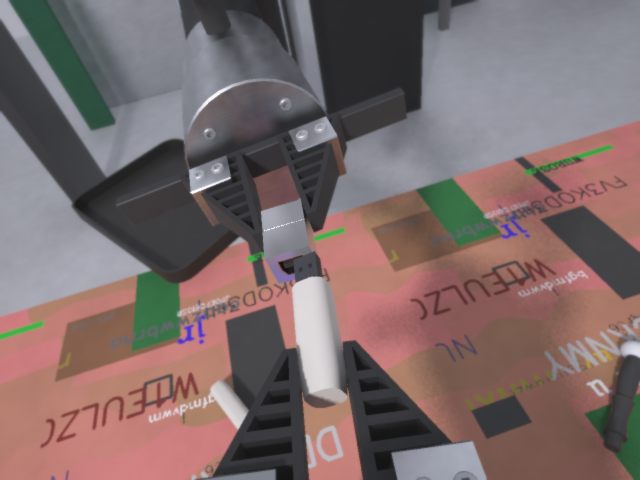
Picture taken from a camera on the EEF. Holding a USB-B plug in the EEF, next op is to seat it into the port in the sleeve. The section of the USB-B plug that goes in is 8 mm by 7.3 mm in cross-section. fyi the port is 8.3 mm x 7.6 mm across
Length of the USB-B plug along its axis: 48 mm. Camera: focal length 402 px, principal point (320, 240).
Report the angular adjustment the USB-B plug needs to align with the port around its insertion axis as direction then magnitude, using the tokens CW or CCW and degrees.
CW 11
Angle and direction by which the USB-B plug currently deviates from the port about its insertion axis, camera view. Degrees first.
11° counterclockwise
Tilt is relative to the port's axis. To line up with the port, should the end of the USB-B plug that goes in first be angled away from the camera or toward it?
toward
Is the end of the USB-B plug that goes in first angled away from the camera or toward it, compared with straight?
away
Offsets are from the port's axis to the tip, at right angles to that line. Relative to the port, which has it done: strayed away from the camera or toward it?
toward
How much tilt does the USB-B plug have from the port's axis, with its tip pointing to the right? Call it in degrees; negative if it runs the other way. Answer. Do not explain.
2
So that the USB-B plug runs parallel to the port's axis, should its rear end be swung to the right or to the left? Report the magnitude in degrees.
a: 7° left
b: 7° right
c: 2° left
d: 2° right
d
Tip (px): (308, 261)
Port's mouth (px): (293, 265)
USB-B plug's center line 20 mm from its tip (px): (314, 309)
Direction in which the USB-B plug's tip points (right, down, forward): [-0.11, -0.70, 0.71]
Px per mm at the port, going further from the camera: 1.9
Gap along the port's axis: 1 mm
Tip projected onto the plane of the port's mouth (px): (308, 259)
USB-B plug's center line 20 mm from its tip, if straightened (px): (317, 309)
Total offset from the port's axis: 6 mm
